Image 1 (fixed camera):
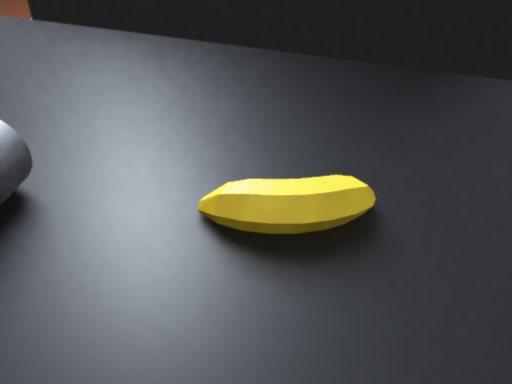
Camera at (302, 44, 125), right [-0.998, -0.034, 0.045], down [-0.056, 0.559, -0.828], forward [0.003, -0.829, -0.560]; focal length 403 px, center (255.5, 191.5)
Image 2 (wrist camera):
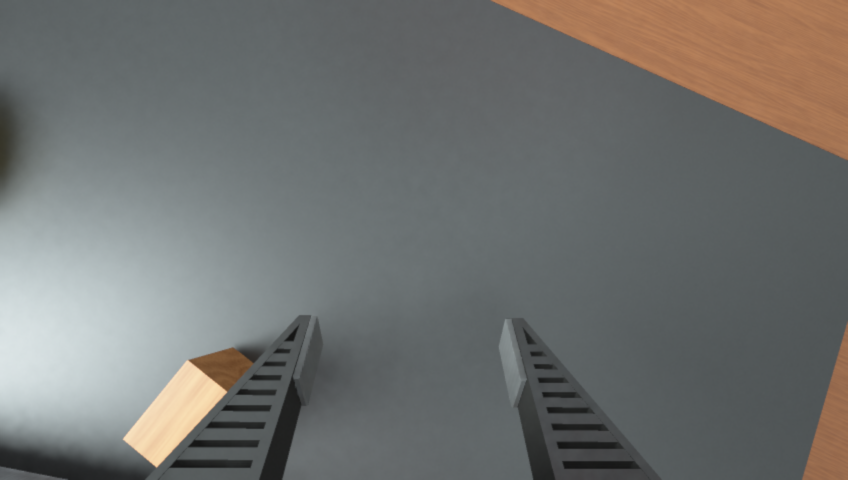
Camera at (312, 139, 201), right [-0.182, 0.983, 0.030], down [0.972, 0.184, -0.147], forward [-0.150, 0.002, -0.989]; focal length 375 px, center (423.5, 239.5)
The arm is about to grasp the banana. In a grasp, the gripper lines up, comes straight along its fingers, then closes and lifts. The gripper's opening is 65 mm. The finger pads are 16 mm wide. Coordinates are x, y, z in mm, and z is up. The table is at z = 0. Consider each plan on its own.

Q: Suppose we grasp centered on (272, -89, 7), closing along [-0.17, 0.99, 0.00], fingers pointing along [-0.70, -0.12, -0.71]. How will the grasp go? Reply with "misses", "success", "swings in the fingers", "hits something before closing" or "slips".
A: hits something before closing

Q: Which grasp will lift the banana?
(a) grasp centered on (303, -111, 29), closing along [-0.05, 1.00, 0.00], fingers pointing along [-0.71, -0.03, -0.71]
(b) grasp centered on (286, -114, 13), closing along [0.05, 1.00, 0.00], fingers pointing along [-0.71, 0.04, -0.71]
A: (b)

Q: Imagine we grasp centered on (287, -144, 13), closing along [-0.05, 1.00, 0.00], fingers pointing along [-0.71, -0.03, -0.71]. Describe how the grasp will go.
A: A finger hits the banana on the way in.

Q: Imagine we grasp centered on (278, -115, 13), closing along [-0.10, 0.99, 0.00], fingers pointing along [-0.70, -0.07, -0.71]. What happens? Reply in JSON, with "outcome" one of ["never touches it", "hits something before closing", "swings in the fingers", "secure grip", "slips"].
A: {"outcome": "secure grip"}

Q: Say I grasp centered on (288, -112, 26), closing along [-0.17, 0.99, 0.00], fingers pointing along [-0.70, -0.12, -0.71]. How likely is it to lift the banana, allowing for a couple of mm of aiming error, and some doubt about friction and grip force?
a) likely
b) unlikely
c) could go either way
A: c

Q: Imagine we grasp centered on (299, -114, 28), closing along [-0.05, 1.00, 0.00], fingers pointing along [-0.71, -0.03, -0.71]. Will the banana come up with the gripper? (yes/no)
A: no

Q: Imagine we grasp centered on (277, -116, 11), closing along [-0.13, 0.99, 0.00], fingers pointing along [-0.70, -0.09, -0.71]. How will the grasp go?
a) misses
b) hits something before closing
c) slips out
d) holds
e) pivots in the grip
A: d

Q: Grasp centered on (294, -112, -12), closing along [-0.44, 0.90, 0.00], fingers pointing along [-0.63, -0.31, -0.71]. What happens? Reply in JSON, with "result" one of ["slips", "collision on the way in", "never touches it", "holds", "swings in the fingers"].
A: {"result": "collision on the way in"}
